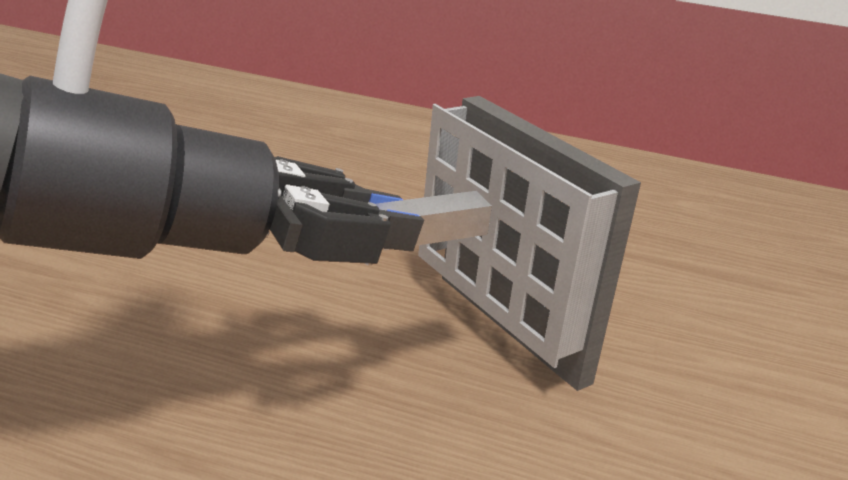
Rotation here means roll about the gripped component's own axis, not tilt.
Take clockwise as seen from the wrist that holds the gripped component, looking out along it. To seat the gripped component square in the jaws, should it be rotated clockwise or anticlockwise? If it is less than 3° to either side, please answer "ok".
Anticlockwise
